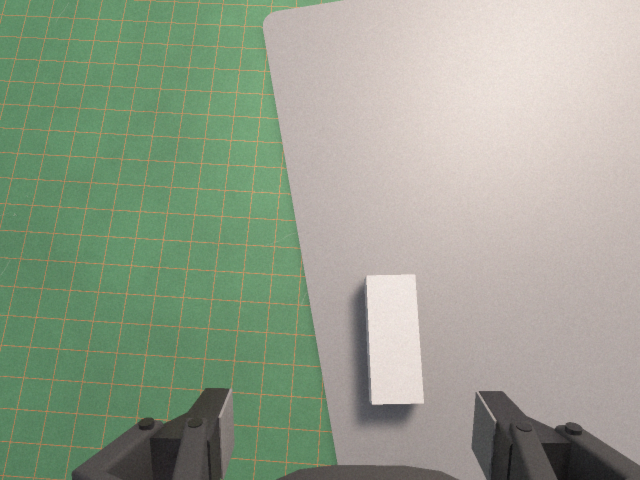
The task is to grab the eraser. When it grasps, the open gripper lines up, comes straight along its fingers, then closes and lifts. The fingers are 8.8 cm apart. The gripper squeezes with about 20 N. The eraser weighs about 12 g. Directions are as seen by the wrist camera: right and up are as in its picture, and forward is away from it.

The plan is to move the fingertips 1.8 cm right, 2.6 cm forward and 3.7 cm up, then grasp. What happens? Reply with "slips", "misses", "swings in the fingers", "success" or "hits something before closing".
misses

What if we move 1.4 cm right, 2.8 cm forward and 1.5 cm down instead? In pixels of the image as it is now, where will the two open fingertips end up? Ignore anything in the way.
(277, 426) and (483, 428)
